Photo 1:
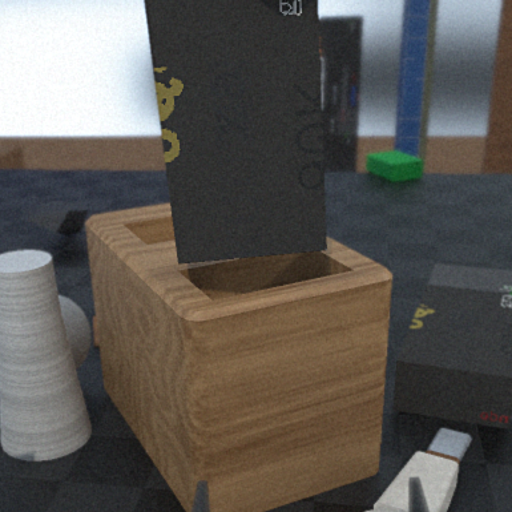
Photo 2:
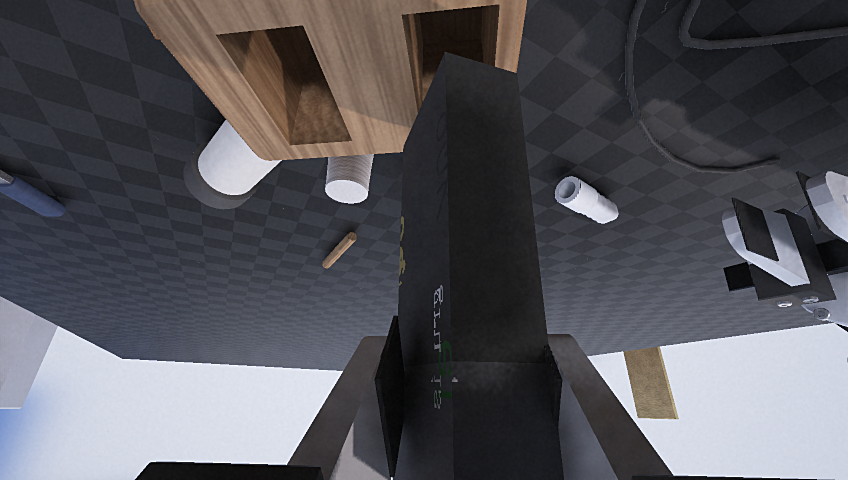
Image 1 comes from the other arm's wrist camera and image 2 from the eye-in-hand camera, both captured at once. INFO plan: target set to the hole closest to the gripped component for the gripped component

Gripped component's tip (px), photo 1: (250, 244)
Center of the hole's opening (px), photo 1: (265, 270)
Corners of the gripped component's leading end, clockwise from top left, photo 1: (181, 237), (318, 225), (327, 250), (178, 264)
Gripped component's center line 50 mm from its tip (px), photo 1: (231, 11)
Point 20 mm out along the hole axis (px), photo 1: (264, 187)
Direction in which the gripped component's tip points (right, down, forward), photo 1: [0.10, 0.88, 0.46]
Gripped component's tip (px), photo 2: (452, 114)
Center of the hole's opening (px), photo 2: (453, 83)
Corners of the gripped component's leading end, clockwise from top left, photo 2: (445, 51), (517, 72), (457, 157), (403, 146)
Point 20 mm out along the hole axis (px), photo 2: (455, 144)
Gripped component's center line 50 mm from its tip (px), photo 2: (458, 309)
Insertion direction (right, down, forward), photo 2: [0.01, -0.91, 0.42]
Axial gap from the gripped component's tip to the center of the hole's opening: 7 mm
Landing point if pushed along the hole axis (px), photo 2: (451, 94)
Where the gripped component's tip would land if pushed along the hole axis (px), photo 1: (251, 272)
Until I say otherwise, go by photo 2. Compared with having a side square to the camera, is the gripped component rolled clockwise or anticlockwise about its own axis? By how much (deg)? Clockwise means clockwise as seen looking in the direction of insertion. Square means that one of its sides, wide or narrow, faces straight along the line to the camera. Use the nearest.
Clockwise, 24°
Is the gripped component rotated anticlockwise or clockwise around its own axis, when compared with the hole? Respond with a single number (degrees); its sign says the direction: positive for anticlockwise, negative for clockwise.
-25
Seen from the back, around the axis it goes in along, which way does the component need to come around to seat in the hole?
Counterclockwise
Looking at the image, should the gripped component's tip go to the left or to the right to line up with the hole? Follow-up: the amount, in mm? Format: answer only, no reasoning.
0 mm
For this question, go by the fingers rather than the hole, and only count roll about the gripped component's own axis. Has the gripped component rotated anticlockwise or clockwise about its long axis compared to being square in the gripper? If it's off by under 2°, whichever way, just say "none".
Clockwise
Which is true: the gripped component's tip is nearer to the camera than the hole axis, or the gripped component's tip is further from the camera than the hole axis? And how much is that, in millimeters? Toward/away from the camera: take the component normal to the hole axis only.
Further, 3 mm
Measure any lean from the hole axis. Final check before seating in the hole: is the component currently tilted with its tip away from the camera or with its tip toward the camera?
It is tilted with its tip 4° toward the camera.
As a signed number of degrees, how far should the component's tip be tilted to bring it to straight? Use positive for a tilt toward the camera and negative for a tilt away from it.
-4°
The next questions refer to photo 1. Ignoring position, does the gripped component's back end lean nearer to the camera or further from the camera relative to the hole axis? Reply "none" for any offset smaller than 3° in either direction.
none
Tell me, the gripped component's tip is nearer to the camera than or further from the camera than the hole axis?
Nearer
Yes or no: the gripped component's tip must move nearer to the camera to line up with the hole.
No
